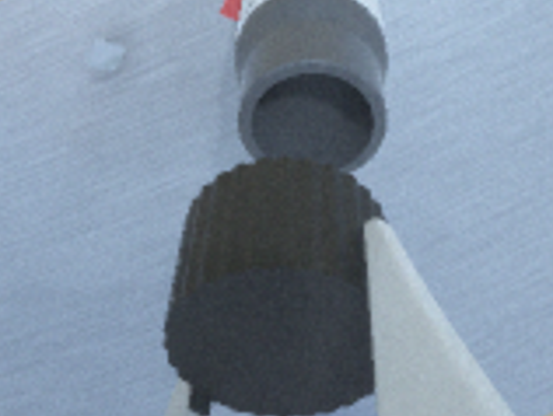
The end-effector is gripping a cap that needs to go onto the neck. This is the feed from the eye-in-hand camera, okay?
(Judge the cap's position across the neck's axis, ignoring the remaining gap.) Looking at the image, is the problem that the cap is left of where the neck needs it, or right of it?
It's left of it.
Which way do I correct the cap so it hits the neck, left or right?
right
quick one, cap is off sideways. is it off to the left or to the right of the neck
to the left
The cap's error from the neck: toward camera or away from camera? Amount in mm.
Away from camera, 6.4 mm.
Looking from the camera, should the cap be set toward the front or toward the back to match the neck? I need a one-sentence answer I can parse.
It should be set toward the front.
